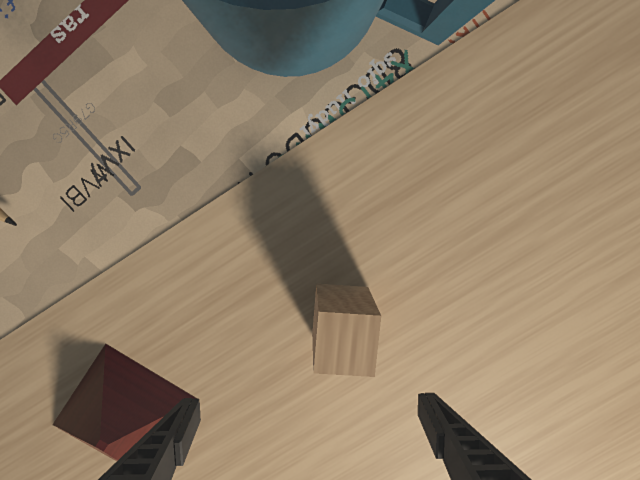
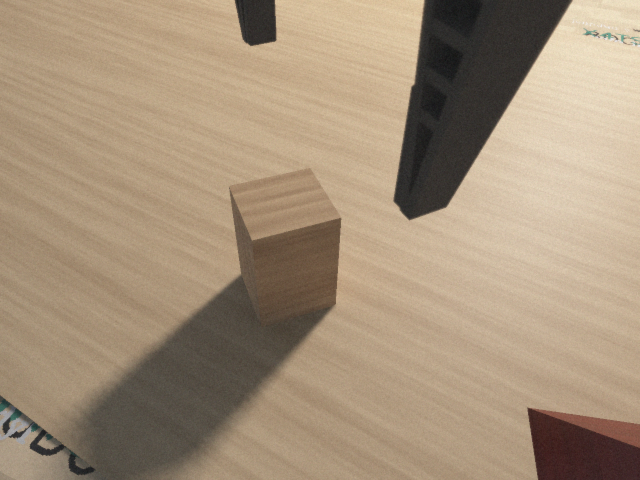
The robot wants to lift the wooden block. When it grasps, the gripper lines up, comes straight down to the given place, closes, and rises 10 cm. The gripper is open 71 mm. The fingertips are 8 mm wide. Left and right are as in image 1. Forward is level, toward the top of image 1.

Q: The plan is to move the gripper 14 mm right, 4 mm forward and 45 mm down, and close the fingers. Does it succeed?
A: Yes

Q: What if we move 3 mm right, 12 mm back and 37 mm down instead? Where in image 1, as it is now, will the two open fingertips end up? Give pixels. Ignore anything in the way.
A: (228, 387) and (402, 383)
